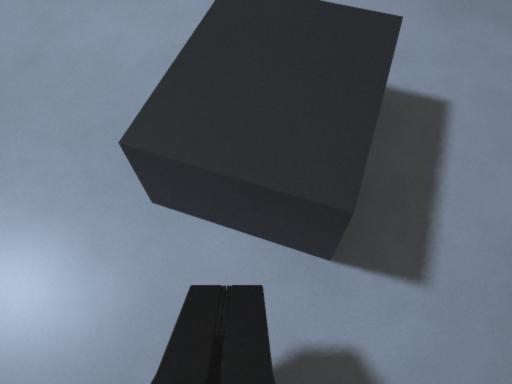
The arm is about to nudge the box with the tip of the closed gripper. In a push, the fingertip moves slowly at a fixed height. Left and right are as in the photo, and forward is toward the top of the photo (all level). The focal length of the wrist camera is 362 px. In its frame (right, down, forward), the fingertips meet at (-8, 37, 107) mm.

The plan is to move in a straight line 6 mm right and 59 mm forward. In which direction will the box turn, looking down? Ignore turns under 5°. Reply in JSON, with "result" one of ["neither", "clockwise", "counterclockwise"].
{"result": "neither"}

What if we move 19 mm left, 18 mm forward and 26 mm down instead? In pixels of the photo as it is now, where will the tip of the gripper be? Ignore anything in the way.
(185, 282)

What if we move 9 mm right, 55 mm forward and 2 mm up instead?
(257, 161)

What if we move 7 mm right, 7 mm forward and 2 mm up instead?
(251, 293)
